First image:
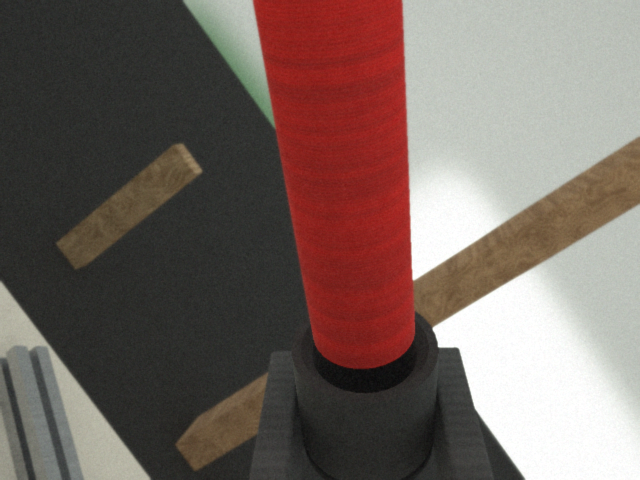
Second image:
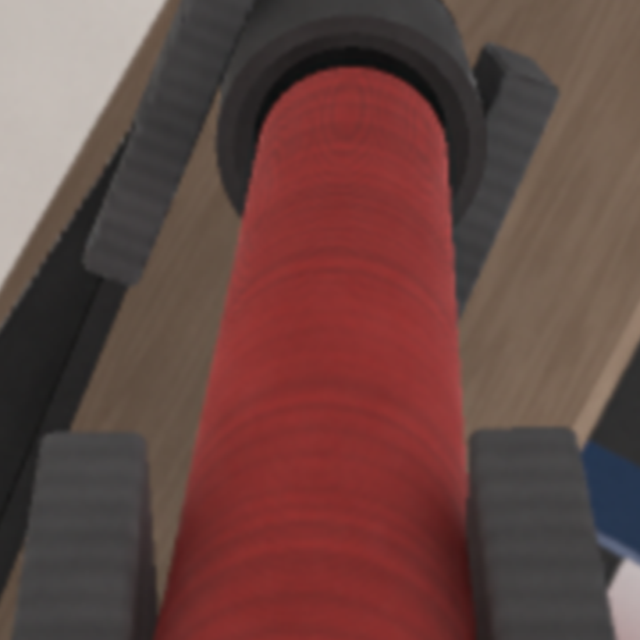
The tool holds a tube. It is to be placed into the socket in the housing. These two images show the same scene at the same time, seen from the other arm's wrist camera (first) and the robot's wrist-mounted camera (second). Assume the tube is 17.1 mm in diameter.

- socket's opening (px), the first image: [364, 344]
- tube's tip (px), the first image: [363, 329]
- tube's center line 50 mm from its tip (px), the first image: [330, 26]
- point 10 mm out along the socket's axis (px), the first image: [362, 299]
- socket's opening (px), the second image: [351, 146]
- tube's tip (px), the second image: [352, 157]
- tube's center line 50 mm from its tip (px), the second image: [334, 395]
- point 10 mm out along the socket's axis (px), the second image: [354, 182]
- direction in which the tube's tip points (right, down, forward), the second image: [0.10, -0.28, 0.95]
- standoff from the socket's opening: 3.4 mm
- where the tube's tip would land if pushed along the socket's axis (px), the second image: [350, 145]
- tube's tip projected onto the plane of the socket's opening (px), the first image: [364, 344]

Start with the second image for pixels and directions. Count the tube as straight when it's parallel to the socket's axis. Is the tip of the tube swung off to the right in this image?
Yes.

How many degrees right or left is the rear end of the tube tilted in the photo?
3° left.

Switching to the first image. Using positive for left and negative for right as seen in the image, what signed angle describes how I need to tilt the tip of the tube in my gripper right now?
3°

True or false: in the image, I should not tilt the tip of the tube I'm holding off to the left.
False
